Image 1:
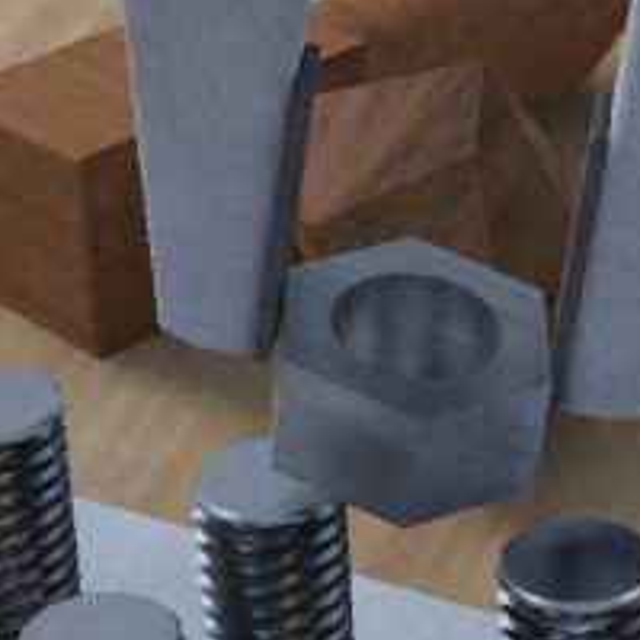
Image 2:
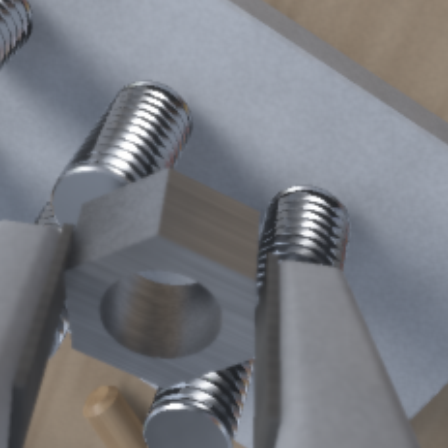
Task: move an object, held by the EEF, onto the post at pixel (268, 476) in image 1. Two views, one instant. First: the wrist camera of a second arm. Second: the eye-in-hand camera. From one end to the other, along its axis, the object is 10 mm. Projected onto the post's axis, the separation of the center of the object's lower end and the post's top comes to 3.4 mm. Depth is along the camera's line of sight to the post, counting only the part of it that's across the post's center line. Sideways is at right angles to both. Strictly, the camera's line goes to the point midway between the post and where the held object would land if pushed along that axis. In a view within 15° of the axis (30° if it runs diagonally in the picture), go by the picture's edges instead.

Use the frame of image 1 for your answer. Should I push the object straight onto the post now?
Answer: No. Swing the object's tail end 9° left and 8° to the far side, pivoting on its leading end. Shift the object 10.0 mm left and 0.5 mm to the far side. Then push it straight on.
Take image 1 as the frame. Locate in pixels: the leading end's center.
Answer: (400, 433)
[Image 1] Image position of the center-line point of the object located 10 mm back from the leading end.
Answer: (416, 327)
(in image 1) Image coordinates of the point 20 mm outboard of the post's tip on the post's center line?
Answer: (252, 240)
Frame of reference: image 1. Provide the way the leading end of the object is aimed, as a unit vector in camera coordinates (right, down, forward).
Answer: [-0.11, 0.84, 0.54]
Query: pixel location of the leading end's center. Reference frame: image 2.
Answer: (172, 243)
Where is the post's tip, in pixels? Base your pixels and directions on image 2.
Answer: (96, 211)
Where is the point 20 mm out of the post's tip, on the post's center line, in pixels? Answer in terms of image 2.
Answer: (27, 327)
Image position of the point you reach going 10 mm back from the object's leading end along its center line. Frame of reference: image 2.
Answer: (161, 314)
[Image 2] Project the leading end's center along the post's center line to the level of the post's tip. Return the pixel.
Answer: (180, 225)
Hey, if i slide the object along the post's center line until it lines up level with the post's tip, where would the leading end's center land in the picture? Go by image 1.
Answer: (401, 472)
